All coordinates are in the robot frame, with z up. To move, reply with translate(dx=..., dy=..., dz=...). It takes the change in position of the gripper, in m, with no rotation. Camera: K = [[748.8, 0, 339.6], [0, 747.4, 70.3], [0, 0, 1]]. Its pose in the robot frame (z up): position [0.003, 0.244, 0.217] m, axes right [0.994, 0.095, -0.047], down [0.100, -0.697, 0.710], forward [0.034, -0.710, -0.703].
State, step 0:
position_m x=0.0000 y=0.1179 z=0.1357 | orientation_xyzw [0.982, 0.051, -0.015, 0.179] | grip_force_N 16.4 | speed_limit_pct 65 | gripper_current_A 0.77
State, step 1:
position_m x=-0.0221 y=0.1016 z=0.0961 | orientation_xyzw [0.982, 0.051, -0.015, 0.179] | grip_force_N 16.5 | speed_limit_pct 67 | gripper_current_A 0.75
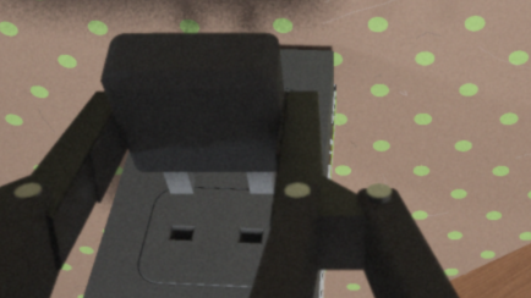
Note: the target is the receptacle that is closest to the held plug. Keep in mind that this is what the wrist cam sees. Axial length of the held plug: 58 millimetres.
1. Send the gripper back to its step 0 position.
translate(dx=0.0221, dy=0.0163, dz=0.0396)
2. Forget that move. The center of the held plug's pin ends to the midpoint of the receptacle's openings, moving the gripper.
translate(dx=-0.0037, dy=-0.0343, dz=-0.0063)
